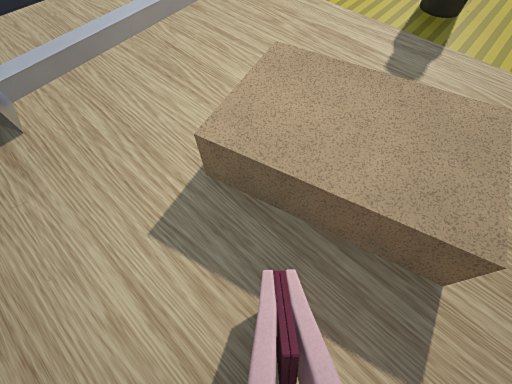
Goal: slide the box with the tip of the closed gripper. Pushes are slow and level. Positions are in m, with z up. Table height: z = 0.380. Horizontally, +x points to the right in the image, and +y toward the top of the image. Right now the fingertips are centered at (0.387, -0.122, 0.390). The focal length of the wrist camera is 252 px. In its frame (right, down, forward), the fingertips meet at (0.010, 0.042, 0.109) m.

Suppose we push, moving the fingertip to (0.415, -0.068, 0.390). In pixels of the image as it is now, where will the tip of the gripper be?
(327, 183)

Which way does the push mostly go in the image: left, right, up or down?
up

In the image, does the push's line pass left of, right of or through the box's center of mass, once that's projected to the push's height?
Through it

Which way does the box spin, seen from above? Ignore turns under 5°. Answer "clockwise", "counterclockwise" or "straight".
straight

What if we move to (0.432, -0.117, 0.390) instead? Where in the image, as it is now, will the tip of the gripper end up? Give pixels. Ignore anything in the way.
(381, 276)

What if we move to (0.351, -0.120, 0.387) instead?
(198, 286)
